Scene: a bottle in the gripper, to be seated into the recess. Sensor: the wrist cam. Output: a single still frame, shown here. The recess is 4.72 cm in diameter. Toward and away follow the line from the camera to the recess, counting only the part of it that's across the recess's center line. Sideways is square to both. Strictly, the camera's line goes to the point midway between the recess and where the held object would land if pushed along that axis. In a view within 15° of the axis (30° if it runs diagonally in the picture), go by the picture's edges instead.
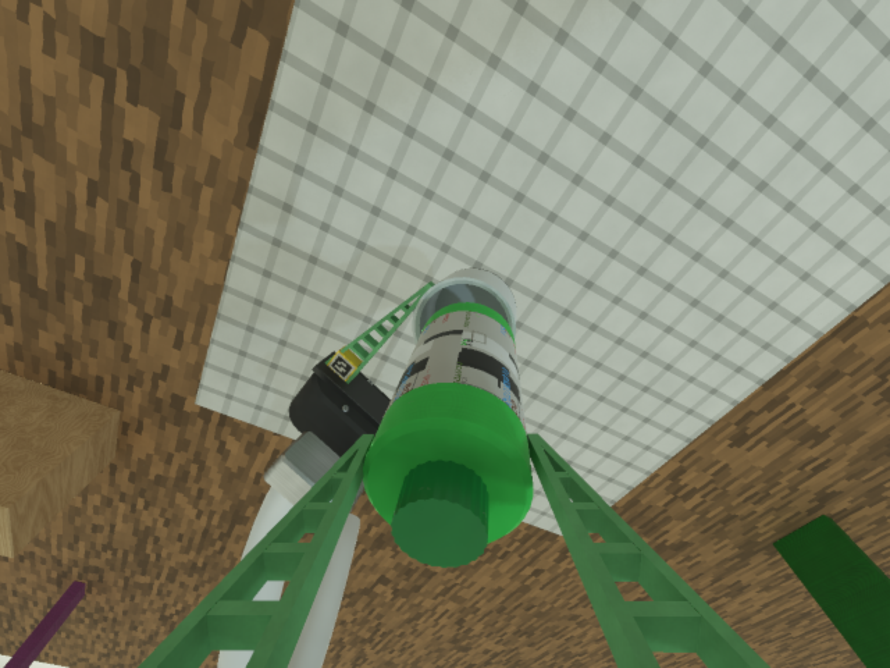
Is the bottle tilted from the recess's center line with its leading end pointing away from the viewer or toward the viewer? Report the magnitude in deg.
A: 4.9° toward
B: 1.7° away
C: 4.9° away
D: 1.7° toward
A
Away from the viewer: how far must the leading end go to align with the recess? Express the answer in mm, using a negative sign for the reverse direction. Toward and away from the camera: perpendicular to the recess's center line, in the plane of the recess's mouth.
-2.4
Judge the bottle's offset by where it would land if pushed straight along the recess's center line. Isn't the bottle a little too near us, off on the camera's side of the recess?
No
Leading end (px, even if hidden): [467, 345]
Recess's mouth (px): [462, 329]
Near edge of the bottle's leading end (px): [486, 309]
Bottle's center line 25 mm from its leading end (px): [463, 370]
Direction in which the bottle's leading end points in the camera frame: [0.12, -0.40, 0.91]
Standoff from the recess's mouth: 11.9 mm
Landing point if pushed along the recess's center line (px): [470, 338]
